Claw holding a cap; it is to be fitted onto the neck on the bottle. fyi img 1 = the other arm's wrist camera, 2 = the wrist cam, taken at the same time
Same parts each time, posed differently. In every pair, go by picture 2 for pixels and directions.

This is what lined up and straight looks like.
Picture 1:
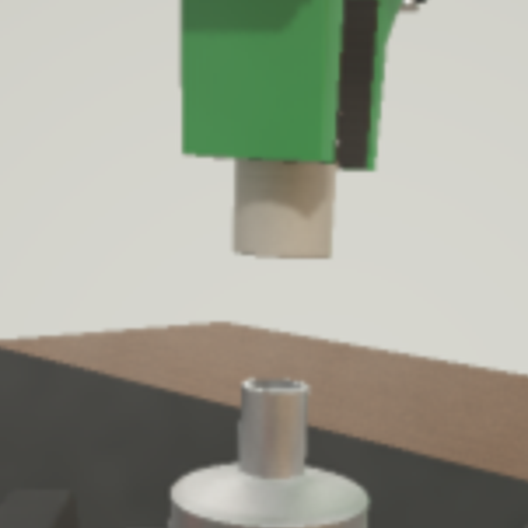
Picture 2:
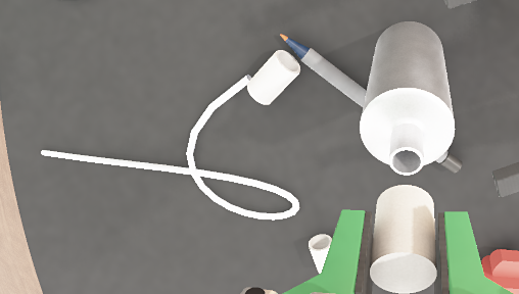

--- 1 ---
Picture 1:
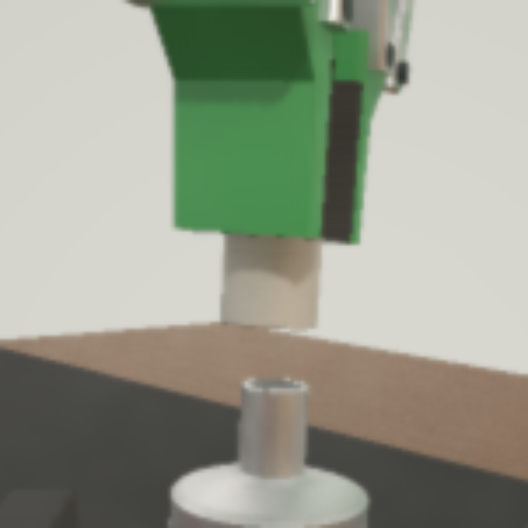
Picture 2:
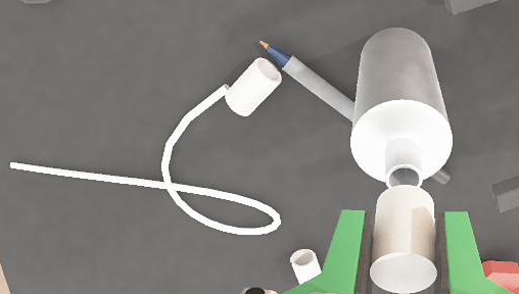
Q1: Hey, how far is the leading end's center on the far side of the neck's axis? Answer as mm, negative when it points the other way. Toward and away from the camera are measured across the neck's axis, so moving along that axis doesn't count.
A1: +1.8
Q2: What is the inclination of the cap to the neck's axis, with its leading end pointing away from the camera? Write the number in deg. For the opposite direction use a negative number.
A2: 0
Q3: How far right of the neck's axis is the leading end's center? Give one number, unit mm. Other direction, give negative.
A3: -0.2
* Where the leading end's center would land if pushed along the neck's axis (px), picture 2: (403, 184)
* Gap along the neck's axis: 10.5 mm
